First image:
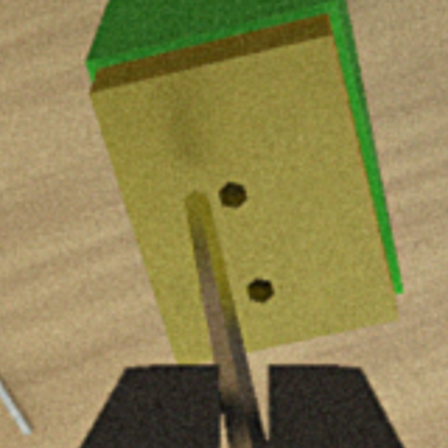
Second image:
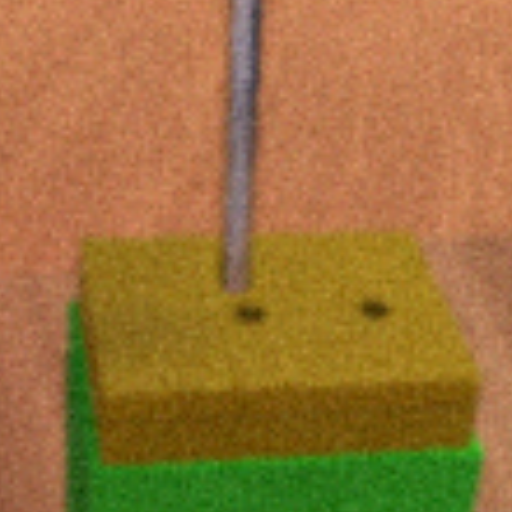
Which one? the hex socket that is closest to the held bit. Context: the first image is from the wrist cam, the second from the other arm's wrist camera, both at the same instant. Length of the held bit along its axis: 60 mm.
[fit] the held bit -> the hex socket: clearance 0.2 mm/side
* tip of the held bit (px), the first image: [196, 203]
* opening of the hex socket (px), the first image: [232, 195]
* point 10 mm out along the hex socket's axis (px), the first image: [230, 235]
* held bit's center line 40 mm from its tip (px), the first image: [236, 391]
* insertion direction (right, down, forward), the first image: [0.00, -0.44, 0.90]
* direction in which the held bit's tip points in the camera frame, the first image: [-0.12, -0.39, 0.91]
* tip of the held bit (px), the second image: [235, 288]
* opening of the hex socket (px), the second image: [249, 313]
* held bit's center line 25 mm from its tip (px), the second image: [243, 20]
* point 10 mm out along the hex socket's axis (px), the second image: [257, 222]
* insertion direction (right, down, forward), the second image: [-0.07, 0.84, 0.54]
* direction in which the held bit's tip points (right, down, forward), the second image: [-0.03, 0.90, 0.43]
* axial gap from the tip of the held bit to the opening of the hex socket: 5.1 mm
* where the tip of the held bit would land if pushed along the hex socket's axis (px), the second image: [232, 334]
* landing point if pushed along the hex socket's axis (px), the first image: [198, 183]
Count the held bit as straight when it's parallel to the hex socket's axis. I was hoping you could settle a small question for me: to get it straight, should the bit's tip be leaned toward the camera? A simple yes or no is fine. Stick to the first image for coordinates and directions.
Yes
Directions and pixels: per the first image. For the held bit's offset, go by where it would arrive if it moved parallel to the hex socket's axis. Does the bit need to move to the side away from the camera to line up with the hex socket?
Yes
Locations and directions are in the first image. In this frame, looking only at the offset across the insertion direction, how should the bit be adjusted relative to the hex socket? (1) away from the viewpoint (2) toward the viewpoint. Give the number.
1
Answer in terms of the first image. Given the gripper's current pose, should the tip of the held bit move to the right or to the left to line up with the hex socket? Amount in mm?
right, 3.8 mm
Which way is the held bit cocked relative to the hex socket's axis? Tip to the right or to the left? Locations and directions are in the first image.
left
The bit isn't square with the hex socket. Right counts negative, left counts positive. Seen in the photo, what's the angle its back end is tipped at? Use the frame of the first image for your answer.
-7°
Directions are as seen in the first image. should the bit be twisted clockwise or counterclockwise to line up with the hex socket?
counterclockwise
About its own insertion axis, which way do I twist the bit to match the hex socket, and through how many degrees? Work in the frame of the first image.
Counterclockwise, through 13 degrees.
